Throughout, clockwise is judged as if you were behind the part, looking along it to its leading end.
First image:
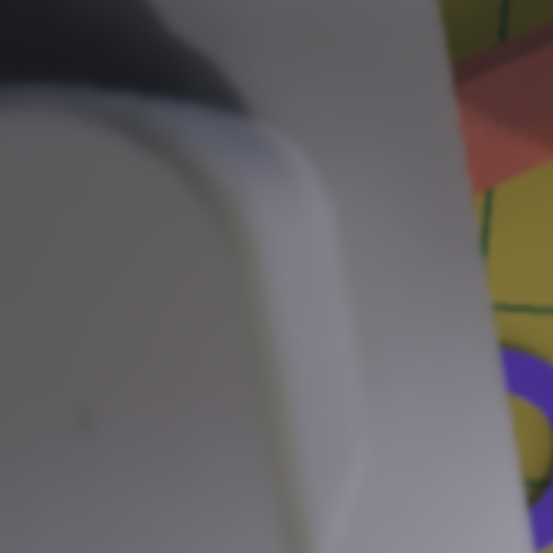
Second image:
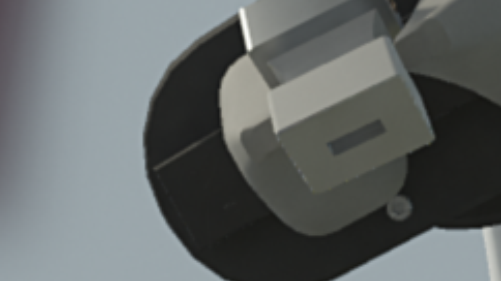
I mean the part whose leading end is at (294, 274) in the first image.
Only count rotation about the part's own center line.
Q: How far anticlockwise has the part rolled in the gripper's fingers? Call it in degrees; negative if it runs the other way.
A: 9
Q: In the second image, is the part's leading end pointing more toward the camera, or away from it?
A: toward
